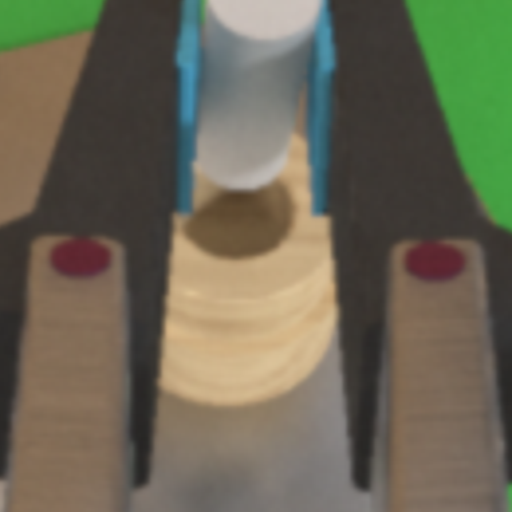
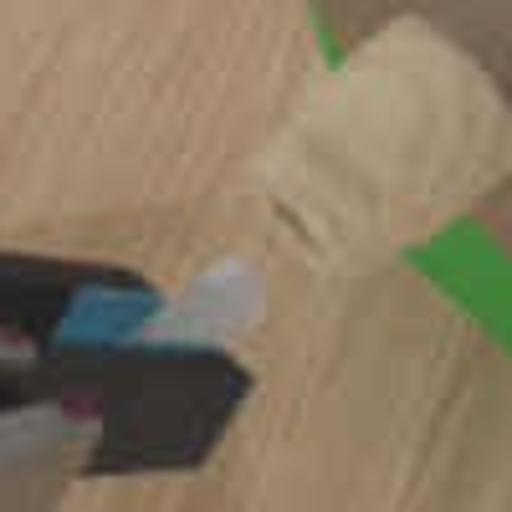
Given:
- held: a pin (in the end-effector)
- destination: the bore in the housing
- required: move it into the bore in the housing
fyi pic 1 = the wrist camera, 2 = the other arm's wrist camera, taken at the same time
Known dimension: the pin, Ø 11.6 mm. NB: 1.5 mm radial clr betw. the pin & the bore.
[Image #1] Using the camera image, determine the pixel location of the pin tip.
(240, 148)
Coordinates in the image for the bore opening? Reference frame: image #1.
(235, 207)
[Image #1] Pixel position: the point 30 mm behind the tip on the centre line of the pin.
(258, 29)
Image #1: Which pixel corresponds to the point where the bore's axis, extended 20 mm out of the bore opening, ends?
(241, 133)
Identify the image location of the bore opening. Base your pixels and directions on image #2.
(296, 230)
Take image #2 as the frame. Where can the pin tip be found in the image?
(249, 282)
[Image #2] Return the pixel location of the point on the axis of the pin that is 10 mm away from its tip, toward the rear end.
(202, 321)
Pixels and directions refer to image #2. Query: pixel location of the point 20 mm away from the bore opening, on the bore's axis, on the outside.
(205, 311)
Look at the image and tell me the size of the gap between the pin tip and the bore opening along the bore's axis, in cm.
1.10 cm
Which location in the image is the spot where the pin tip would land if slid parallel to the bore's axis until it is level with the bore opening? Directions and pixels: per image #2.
(299, 238)
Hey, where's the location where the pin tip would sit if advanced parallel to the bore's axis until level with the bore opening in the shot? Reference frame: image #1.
(237, 187)
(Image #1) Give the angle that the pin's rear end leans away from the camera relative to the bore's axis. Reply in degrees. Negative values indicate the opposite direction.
-3
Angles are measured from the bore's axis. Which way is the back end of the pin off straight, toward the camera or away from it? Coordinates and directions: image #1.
Toward the camera, by 3°.
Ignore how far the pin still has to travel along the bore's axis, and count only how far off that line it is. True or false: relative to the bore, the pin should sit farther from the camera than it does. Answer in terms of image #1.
False
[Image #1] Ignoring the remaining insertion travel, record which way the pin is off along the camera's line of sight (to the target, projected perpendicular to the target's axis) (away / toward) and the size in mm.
Away, 2.9 mm
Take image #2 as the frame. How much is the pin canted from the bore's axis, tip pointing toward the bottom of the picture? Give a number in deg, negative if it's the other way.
+3
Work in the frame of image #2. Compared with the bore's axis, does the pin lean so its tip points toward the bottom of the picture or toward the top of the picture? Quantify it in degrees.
down, 3 degrees
